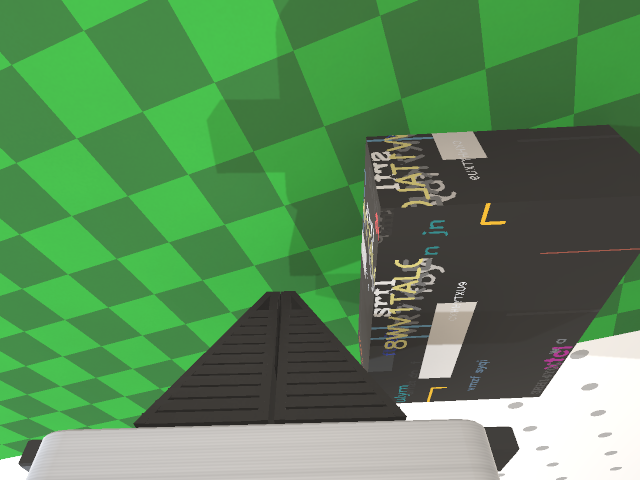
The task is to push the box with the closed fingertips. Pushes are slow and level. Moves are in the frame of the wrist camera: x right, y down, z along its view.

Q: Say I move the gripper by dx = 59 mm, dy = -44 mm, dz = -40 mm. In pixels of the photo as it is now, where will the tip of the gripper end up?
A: (512, 142)

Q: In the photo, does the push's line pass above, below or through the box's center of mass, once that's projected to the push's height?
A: Above it

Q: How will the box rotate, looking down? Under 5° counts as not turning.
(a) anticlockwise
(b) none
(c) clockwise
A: c
